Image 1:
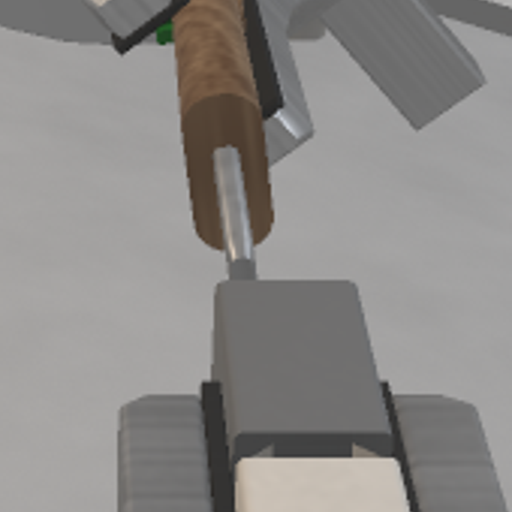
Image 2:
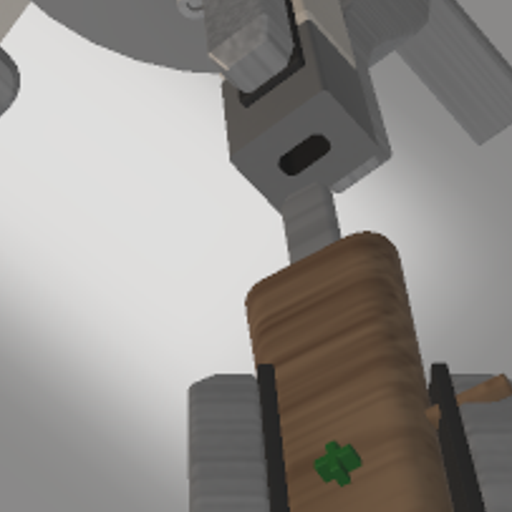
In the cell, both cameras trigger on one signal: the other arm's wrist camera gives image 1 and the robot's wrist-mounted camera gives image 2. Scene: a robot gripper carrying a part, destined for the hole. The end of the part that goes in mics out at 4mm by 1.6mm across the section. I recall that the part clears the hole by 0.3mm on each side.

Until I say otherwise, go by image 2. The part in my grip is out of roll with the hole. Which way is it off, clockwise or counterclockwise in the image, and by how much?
Clockwise, by 8°.

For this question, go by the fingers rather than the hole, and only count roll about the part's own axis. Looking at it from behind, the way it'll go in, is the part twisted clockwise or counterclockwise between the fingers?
counterclockwise

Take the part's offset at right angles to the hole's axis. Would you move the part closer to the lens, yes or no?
No

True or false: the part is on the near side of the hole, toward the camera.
True
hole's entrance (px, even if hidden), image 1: [281, 357]
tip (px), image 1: [243, 279]
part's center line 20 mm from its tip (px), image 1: [218, 111]
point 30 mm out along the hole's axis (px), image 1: [238, 93]
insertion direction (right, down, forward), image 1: [0.00, 0.47, -0.88]
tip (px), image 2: [305, 194]
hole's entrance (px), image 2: [304, 154]
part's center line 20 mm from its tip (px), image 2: [335, 355]
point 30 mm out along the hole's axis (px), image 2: [350, 389]
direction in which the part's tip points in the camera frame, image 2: [-0.02, -0.49, 0.87]
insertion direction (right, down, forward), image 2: [-0.02, -0.49, 0.87]
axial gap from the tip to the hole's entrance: 7.9 mm
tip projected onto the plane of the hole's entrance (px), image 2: [295, 141]
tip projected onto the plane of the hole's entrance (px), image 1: [255, 360]
